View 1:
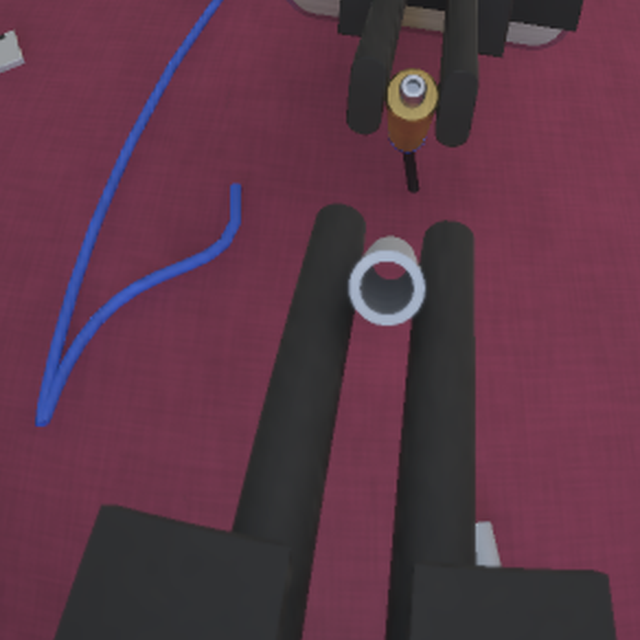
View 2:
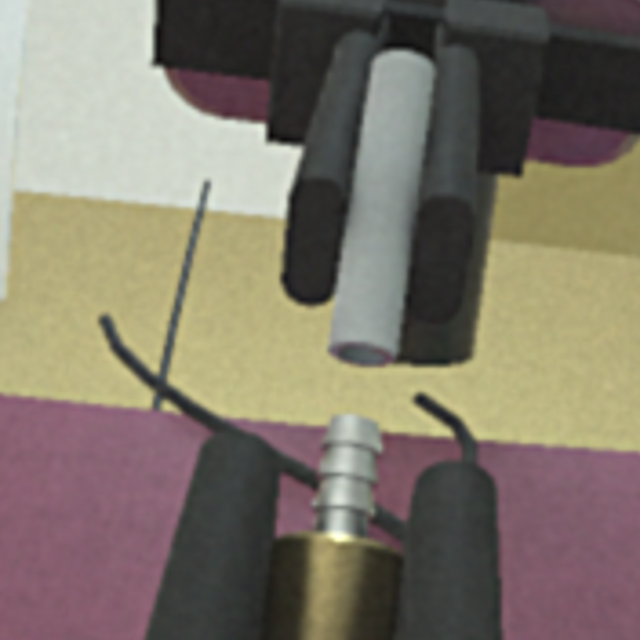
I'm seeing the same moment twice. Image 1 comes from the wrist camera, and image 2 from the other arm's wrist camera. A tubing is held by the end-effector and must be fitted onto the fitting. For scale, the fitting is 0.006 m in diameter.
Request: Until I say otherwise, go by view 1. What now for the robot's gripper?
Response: Move the tubing 4 mm right and 35 mm up in the image. Then push it straight on.
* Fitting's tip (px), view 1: (413, 86)
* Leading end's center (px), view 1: (390, 261)
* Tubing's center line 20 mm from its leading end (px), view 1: (389, 271)
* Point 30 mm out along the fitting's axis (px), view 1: (417, 56)
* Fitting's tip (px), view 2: (354, 422)
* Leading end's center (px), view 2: (361, 356)
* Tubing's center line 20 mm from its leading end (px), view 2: (381, 216)
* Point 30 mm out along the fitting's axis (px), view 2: (393, 149)
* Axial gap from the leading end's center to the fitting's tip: 19 mm
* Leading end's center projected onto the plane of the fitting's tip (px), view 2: (342, 501)
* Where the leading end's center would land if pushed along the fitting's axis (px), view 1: (391, 254)
